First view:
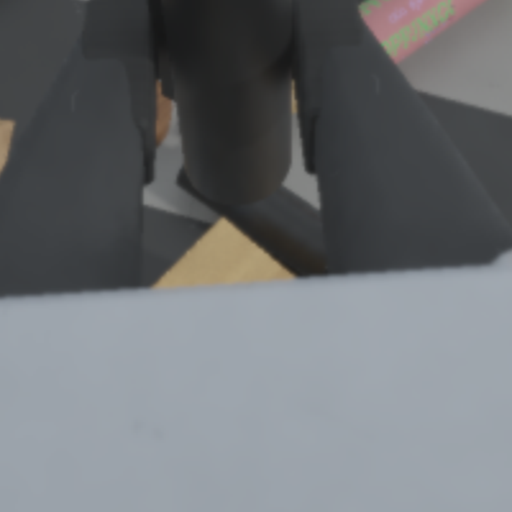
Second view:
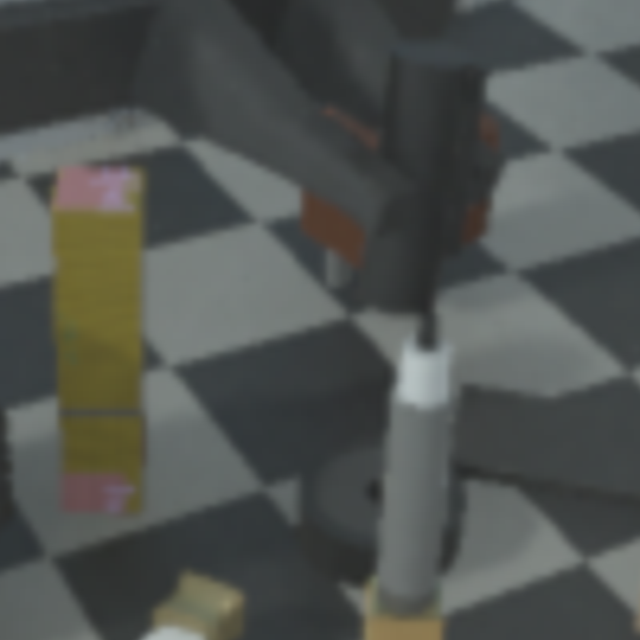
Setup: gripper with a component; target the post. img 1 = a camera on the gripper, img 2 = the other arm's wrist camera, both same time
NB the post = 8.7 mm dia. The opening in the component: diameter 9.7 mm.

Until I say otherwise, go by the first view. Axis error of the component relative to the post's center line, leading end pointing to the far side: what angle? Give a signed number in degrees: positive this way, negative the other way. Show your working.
Leading end at (238, 156)
20 mm back along its center line: (230, 54)
If it were straight, that would be at (249, 55)
The difference has a component of 1.2 px to the far side
At about 8.19 px/mm, that's 1.2 / 8.19 = 0.1 mm
Its rear end leans asin(0.1 / 20) = 0° that way
So: 0

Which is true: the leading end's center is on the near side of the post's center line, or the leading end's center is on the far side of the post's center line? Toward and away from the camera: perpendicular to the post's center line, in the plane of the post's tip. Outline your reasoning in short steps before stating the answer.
The first view: leading end at (238, 156), post at (76, 274)
The second view: leading end at (396, 301), post at (429, 314)
Let g be the gap along the axis, d the offset away from the first view's camera, and s the offset to the right in the first view
s ≈ 18.3 mm
In the first view it looks 9.5 mm out along the axis: 0.42 g + 0.9 d - 0.14 s = 9.5
In the second view it looks 1.7 mm out along the axis: 0.88 g - 0.29 d - 0.36 s = 1.7
Solving: g = 12.0 mm, d = 7.8 mm
So: Far side

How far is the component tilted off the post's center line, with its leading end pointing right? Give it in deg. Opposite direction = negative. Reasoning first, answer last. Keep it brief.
Leading end at (238, 156)
20 mm back along its center line: (230, 54)
If it were straight, that would be at (249, 55)
The difference has a component of 18.4 px left
At about 9.77 px/mm, that's 18.4 / 9.77 = 1.9 mm
Its rear end leans asin(1.9 / 20) = 5° that way, so its leading end points right
So: 5

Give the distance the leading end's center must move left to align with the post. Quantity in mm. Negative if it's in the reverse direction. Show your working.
Leading end at (238, 156), post at (76, 274)
Gap along the axis ≈ 12.0 mm
Pushed straight on, it lands at (232, 207)
Its miss has a component of 155.0 px right
Scale that way ≈ 8.47 px/mm
Offset = 155.0 / 8.47 = 18.3 mm
So: 18.3
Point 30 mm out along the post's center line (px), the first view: (62, 136)
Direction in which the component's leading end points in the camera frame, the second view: [-0.12, 0.93, 0.35]
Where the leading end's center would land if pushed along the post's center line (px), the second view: (391, 368)
